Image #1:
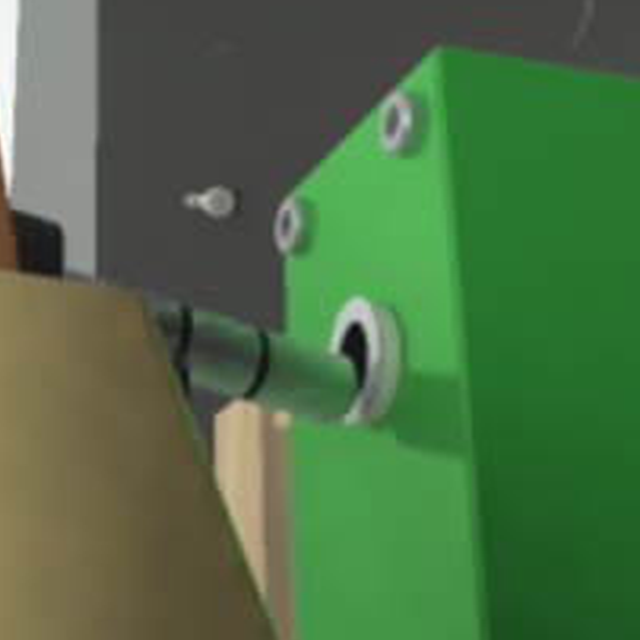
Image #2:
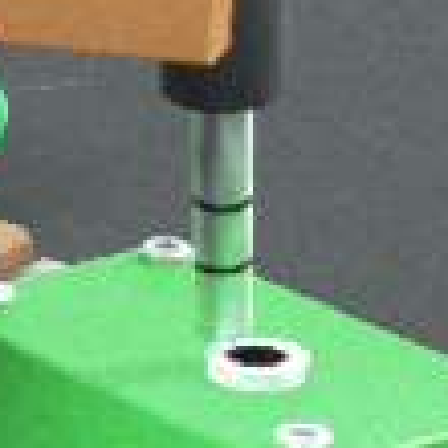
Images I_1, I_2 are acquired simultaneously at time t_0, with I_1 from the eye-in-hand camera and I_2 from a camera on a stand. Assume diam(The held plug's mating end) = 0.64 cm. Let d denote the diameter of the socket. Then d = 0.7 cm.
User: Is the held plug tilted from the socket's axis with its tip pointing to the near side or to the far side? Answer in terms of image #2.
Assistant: Far side
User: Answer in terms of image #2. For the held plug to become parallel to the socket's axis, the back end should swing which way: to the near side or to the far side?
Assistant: Far side
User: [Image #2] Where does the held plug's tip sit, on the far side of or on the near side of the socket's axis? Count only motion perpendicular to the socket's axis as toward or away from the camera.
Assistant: Far side
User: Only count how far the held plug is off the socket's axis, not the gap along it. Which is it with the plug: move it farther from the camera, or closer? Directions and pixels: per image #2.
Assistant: Move it closer to the camera, 1.6 mm.
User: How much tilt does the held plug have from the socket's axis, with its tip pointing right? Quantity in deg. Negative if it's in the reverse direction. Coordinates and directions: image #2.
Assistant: +2
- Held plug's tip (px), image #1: (344, 393)
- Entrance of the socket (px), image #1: (353, 359)
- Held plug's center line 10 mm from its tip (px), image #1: (242, 361)
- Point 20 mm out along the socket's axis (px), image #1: (140, 327)
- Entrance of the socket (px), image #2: (256, 356)
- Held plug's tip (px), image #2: (222, 334)
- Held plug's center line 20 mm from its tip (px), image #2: (222, 169)
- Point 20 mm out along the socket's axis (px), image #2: (266, 179)
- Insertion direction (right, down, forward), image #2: [-0.02, 0.90, 0.44]
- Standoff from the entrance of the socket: 1.7 mm
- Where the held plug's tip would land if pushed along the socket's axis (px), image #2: (221, 349)
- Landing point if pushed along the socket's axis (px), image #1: (363, 396)
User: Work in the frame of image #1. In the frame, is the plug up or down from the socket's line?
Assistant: It's down from the line in the frame.
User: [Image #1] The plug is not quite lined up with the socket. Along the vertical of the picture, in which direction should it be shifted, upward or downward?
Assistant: Upward
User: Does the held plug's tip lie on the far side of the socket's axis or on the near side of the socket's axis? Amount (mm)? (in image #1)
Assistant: 2.9 mm to the near side
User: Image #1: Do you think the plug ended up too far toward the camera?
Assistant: Yes
